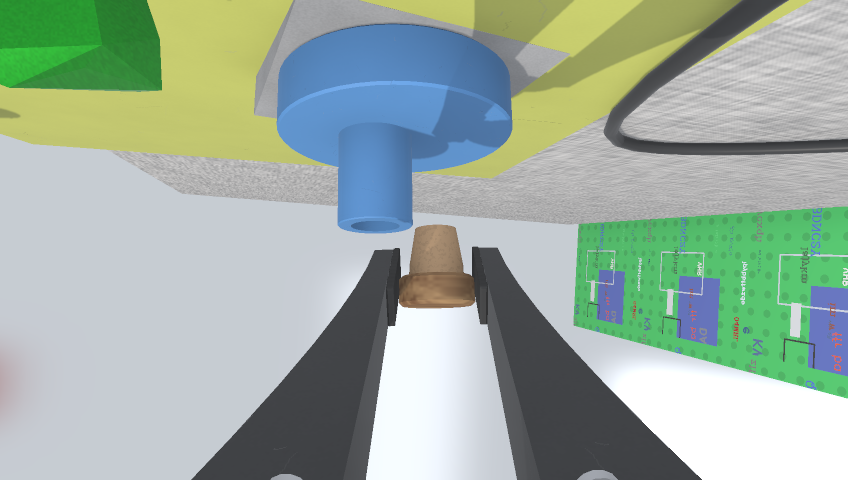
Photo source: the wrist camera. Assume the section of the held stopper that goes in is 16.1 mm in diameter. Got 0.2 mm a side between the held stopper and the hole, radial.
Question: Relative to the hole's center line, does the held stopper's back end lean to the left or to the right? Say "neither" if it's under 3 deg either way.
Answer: neither

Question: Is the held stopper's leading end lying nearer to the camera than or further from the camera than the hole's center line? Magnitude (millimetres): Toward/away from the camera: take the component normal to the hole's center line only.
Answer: 20.0 mm nearer
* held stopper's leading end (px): (435, 229)
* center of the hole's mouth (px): (375, 226)
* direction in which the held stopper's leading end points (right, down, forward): [-0.02, -0.98, 0.19]
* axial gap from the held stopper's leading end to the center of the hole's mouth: 5.5 mm
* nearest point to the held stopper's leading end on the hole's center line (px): (375, 242)
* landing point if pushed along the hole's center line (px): (435, 211)
